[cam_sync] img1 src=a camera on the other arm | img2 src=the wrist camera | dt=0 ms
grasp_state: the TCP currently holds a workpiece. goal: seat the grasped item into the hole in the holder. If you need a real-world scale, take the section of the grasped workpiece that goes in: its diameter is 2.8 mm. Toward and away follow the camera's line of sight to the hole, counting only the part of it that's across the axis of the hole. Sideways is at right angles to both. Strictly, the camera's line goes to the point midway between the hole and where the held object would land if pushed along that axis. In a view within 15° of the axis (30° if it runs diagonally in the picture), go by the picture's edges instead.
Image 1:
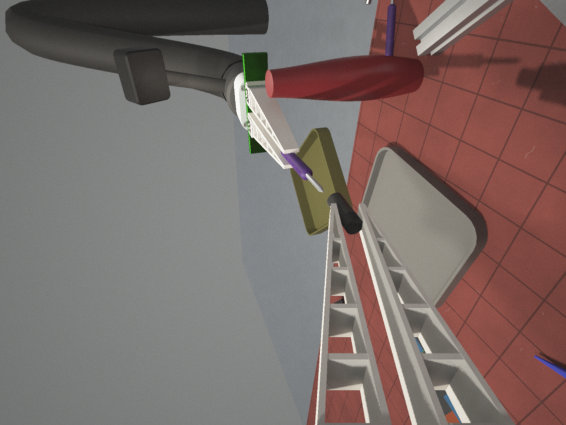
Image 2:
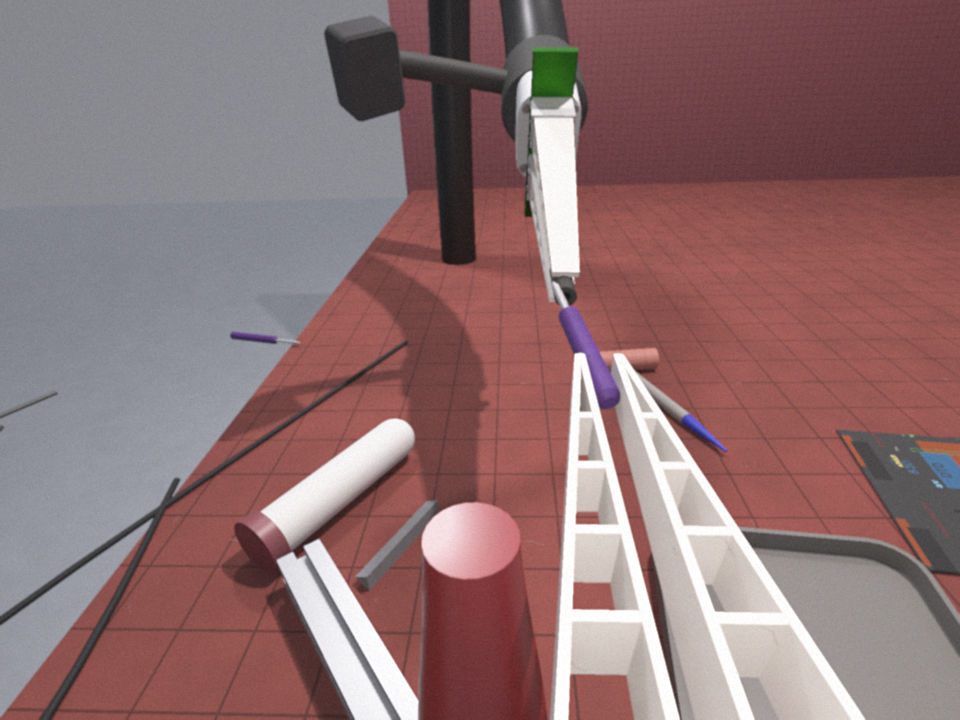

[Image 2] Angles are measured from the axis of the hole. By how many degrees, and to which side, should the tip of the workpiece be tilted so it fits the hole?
7° to the right
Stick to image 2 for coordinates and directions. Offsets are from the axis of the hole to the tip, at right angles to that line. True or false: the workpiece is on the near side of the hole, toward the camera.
True
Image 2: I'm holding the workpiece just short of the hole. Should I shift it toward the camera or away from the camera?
I should shift it away from the camera.
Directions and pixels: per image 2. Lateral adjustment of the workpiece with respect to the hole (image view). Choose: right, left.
Right
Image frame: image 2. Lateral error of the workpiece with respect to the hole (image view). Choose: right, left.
Left
